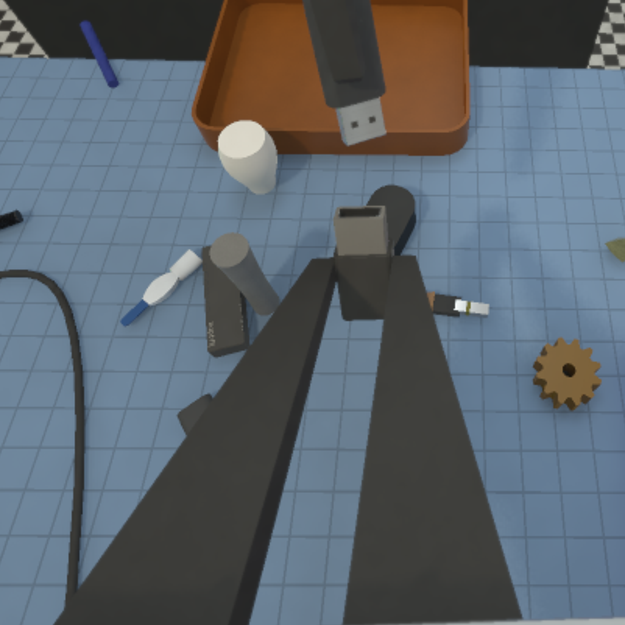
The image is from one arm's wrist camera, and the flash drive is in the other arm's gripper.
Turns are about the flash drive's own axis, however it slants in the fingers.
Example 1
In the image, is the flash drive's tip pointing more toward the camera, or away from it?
away
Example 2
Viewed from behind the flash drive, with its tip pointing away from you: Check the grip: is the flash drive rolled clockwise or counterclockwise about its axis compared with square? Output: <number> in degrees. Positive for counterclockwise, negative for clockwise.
26
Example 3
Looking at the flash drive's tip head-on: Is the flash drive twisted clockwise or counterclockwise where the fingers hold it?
clockwise
